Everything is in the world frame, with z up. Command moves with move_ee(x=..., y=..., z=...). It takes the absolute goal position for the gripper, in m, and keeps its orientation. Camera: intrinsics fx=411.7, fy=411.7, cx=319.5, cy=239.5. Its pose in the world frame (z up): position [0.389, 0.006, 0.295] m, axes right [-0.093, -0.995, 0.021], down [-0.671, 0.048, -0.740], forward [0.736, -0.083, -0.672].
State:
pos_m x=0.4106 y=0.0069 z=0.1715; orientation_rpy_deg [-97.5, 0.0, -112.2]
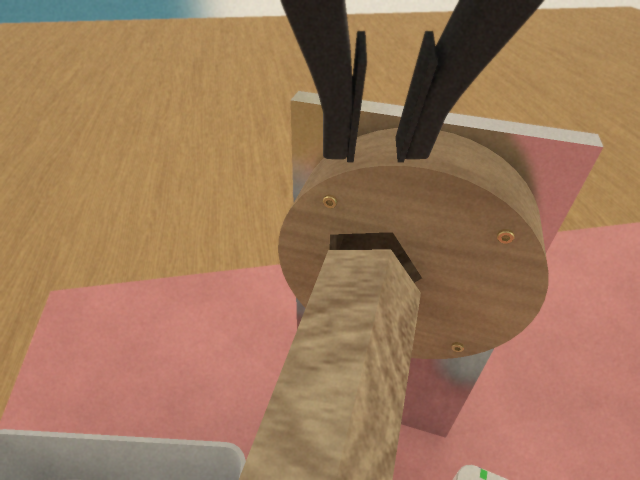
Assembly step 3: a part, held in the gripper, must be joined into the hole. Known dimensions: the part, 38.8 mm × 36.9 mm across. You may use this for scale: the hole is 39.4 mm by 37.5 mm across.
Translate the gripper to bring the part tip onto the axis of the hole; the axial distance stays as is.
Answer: move_ee(x=0.4109, y=0.0076, z=0.1736)
